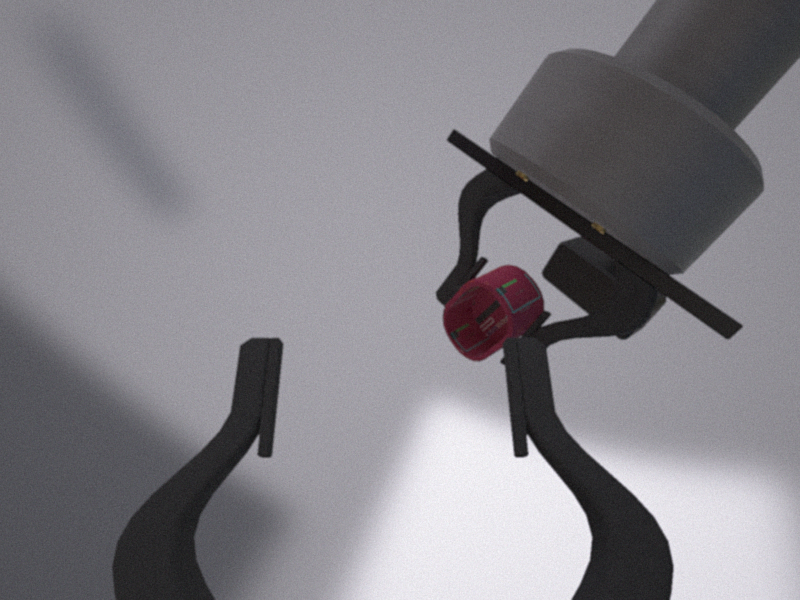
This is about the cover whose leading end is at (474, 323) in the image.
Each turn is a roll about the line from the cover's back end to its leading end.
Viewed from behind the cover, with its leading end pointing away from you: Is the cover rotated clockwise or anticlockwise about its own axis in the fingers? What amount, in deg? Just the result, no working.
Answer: anticlockwise, 17°

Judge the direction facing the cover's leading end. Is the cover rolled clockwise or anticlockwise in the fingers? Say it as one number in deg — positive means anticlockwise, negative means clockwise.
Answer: -17

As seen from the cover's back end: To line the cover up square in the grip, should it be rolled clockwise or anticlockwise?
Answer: clockwise
